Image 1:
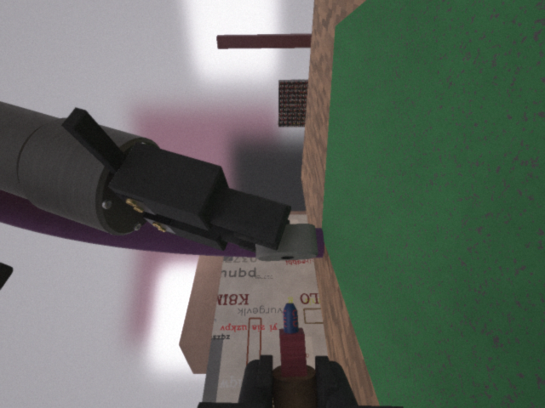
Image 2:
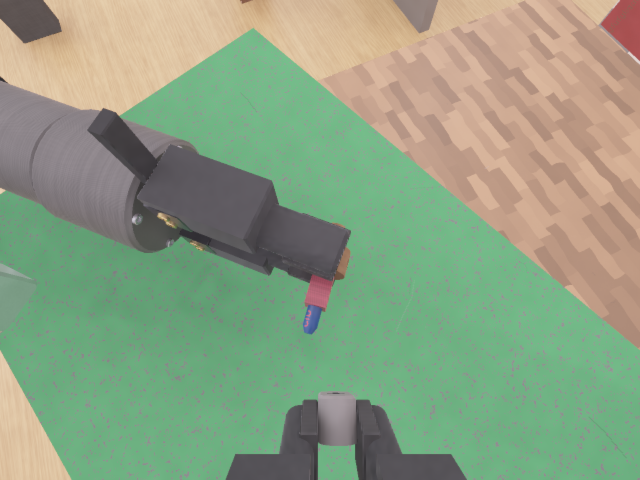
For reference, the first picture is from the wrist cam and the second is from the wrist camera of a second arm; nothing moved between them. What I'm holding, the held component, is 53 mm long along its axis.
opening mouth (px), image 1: [287, 257]
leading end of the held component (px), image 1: [289, 303]
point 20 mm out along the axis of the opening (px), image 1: [290, 297]
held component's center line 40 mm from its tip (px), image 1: [295, 399]
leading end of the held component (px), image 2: [307, 333]
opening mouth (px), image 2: [335, 393]
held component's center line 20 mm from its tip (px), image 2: [319, 290]
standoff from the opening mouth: 23.9 mm
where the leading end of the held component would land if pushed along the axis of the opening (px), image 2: [307, 393]
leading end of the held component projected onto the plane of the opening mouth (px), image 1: [286, 252]

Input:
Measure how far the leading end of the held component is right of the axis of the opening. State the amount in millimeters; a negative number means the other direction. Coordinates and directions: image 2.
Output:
-11.8

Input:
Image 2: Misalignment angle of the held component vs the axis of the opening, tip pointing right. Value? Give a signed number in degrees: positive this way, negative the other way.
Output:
-15.3

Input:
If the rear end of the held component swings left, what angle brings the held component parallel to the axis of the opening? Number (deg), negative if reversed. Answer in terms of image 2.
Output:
15.3

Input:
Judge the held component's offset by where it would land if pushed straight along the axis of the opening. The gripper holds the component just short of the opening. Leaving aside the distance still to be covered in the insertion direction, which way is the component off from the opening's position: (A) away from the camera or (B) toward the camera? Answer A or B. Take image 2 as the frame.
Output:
B

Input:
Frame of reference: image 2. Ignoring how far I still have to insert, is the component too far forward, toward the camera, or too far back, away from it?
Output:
It's too far forward.
